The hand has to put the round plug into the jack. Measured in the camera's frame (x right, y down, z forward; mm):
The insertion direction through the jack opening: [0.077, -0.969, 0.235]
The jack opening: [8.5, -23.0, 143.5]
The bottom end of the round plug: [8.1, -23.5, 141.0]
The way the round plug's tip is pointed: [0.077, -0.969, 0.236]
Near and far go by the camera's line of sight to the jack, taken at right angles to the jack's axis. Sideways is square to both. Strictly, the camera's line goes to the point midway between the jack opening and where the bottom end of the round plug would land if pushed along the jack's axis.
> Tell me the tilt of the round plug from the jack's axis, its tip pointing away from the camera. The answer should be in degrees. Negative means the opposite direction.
0
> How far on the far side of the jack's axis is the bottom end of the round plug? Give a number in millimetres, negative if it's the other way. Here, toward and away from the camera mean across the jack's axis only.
-2.5
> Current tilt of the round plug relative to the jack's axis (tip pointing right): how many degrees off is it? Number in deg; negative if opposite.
0
